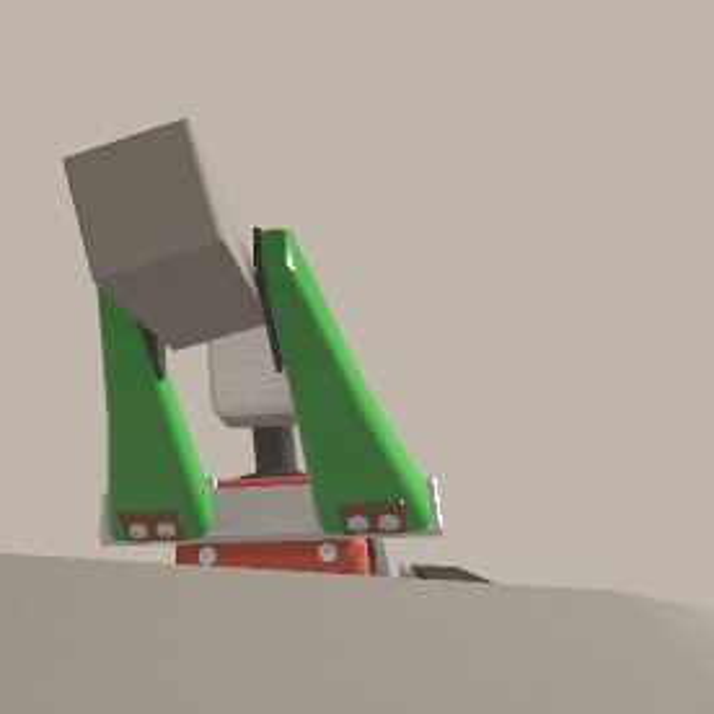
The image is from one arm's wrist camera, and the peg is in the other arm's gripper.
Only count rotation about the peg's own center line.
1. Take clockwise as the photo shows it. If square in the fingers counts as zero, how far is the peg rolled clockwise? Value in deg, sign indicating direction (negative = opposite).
-12

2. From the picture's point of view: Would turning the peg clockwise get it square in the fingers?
yes

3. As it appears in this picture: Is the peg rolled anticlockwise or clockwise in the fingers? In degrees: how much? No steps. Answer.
12 degrees anticlockwise

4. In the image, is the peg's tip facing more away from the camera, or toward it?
toward
